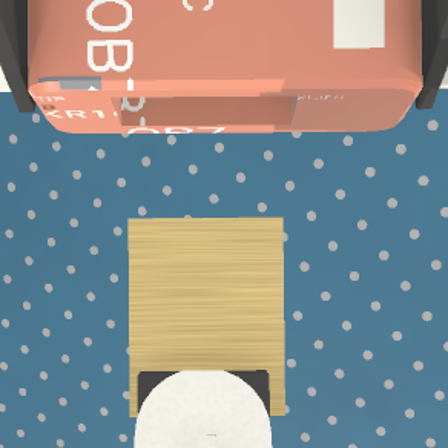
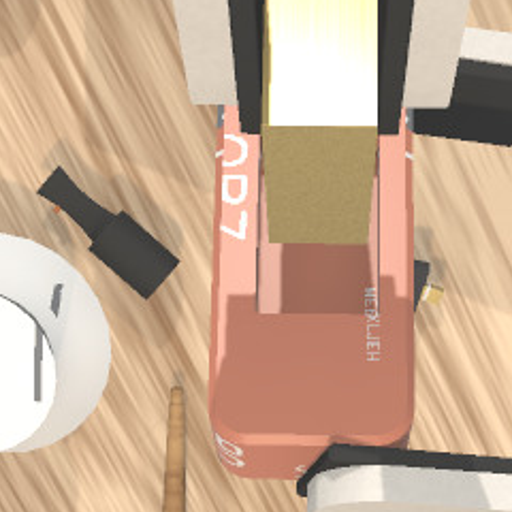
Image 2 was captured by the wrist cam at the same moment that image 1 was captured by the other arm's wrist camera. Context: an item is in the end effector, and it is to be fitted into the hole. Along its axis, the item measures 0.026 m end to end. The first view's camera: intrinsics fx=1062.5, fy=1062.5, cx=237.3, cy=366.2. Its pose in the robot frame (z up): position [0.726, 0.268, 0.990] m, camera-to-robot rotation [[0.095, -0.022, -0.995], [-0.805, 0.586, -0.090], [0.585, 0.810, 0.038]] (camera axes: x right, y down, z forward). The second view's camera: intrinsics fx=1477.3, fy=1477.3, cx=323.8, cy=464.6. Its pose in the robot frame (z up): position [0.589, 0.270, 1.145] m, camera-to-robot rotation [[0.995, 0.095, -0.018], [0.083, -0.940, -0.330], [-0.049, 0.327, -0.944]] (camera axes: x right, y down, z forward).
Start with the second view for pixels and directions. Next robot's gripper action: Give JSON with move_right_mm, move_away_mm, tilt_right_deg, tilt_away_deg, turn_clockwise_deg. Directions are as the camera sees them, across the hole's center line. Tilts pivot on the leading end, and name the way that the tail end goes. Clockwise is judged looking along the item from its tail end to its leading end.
{"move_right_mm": 0.0, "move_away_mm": 0.0, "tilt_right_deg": 0, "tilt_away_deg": 0, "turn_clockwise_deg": 0}

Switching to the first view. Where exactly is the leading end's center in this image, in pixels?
(206, 224)

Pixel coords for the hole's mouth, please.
(205, 111)

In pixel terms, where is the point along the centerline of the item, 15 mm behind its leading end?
(207, 333)

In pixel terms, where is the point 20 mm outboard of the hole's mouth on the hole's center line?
(206, 257)

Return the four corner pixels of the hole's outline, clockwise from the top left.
(110, 97), (298, 96), (291, 124), (121, 126)

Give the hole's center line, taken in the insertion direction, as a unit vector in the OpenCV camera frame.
[-0.01, -1.00, 0.02]

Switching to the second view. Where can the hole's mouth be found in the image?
(318, 220)

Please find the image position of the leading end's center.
(319, 160)

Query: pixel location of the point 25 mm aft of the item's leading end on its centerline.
(320, 36)

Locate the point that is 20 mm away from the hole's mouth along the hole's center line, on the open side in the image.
(319, 140)

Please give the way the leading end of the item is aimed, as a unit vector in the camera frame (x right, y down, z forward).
[-0.01, 0.28, 0.96]

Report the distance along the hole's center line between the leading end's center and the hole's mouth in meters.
0.0154 m

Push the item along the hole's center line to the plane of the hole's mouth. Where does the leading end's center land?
(318, 220)

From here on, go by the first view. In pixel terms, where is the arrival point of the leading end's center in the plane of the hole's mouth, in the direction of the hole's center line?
(205, 111)

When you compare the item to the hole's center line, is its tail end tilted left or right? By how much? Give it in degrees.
0°
